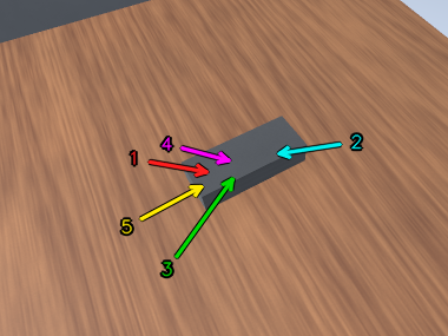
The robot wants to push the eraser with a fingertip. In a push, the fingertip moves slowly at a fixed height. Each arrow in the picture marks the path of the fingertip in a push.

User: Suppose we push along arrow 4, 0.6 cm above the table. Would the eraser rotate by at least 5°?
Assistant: Yes
